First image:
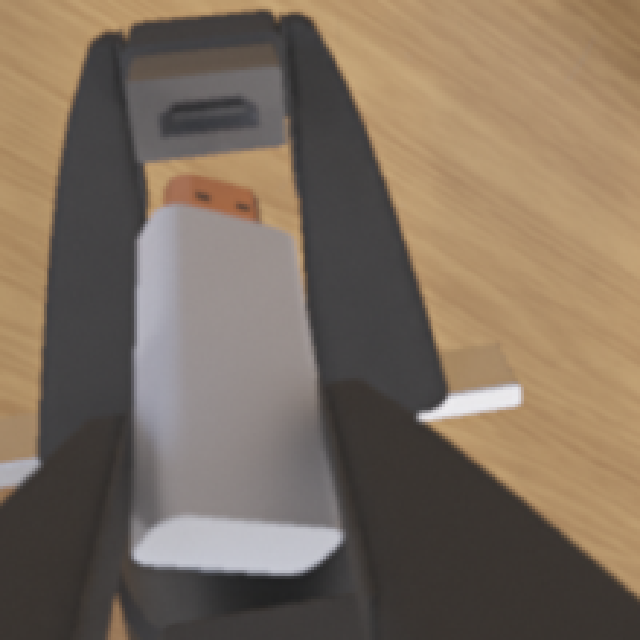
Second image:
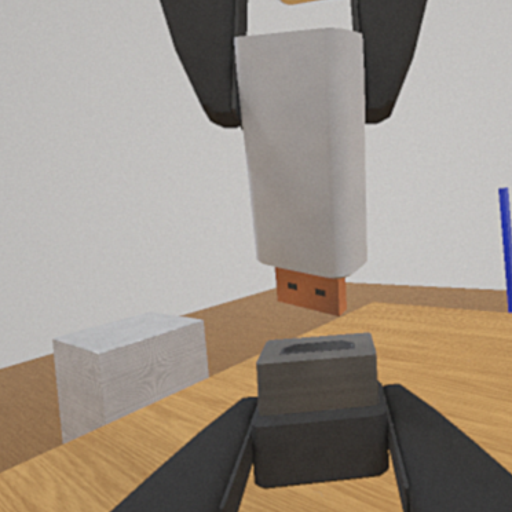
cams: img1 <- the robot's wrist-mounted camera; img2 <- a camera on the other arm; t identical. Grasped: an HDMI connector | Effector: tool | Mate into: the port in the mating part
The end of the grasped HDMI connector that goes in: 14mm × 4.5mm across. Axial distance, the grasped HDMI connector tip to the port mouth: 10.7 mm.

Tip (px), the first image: [214, 189]
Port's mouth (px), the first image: [208, 115]
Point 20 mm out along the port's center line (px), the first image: [210, 183]
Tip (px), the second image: [314, 304]
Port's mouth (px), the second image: [318, 346]
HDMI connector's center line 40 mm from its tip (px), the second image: [300, 88]
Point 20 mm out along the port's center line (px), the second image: [313, 252]
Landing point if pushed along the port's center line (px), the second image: [316, 358]
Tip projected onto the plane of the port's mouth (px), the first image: [213, 154]
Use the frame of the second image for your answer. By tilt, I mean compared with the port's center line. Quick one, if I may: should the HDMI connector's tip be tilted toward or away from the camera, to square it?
Toward
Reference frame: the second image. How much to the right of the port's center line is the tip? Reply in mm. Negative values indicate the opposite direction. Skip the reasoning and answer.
-0.4
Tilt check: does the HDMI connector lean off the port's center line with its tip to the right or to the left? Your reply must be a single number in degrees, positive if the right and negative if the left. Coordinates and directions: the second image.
+1
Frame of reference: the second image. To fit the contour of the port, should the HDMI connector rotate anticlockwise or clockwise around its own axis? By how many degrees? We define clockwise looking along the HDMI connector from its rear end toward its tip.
Anticlockwise, 31 degrees
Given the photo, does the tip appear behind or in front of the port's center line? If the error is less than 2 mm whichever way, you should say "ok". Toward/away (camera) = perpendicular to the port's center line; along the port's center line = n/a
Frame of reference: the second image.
In front
